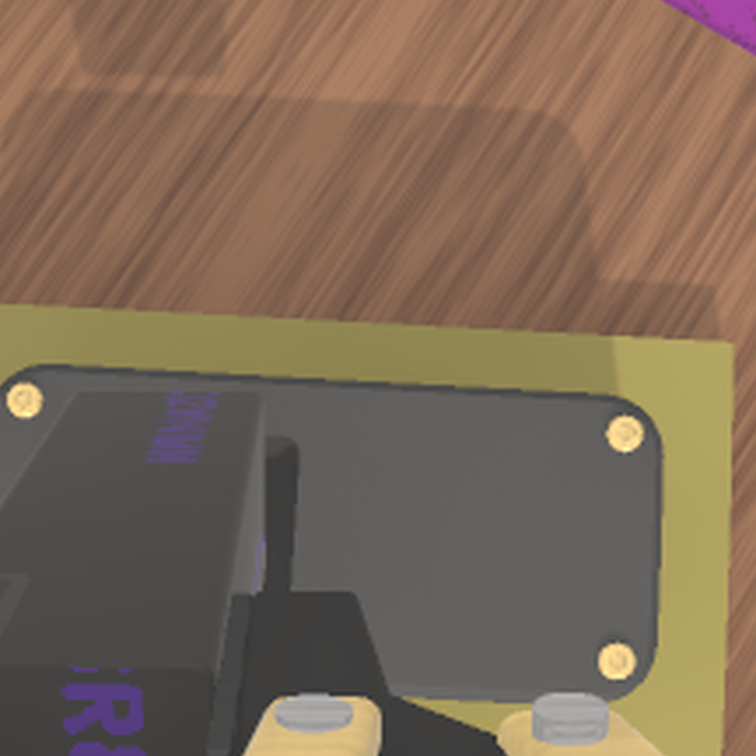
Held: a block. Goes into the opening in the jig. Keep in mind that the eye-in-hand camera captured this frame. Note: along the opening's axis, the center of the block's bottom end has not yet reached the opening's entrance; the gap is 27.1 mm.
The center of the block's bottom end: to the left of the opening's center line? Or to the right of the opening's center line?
Left
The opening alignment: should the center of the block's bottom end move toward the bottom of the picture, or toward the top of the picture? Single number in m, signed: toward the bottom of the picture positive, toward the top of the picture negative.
0.0010
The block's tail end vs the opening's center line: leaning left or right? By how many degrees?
2° right
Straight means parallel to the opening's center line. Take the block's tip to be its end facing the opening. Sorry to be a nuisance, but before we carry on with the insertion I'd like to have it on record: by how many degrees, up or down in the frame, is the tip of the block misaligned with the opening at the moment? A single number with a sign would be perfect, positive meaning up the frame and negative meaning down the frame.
+24°
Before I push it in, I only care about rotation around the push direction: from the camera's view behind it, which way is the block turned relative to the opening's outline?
Counterclockwise
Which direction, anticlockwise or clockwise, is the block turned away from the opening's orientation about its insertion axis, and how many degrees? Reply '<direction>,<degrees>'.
anticlockwise,3
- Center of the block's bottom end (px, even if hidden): (168, 484)
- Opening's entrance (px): (204, 521)
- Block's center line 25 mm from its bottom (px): (144, 554)
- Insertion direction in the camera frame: [0.03, 0.22, 0.98]
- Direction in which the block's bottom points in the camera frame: [0.00, -0.19, 0.98]
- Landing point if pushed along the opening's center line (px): (195, 513)
